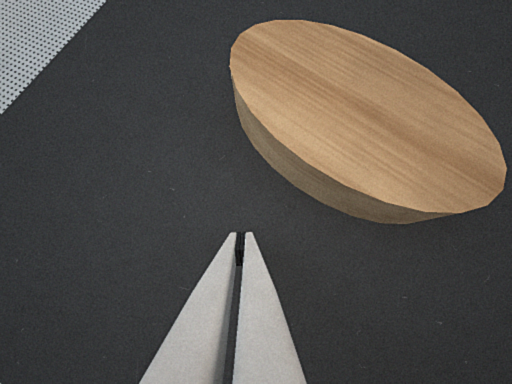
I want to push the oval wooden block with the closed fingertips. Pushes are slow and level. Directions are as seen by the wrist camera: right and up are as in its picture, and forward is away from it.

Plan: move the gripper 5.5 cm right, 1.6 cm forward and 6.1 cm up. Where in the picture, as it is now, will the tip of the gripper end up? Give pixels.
[332, 134]

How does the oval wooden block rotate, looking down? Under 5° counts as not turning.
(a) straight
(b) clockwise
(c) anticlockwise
a

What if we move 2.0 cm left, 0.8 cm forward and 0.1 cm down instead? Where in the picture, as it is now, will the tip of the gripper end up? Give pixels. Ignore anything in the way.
[207, 238]

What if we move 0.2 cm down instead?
[241, 242]

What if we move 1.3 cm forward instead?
[243, 234]

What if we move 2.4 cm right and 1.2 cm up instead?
[286, 217]
